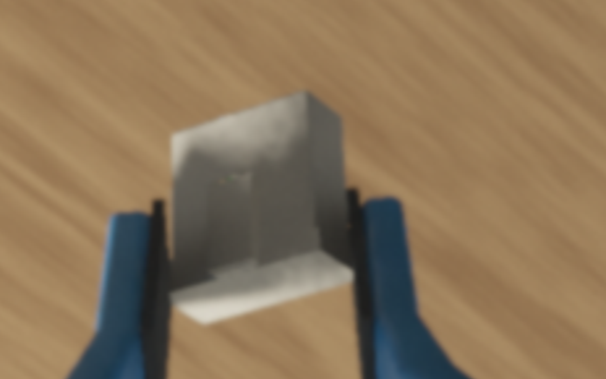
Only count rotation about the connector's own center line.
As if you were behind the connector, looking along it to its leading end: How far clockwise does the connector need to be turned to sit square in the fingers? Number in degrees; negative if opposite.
30
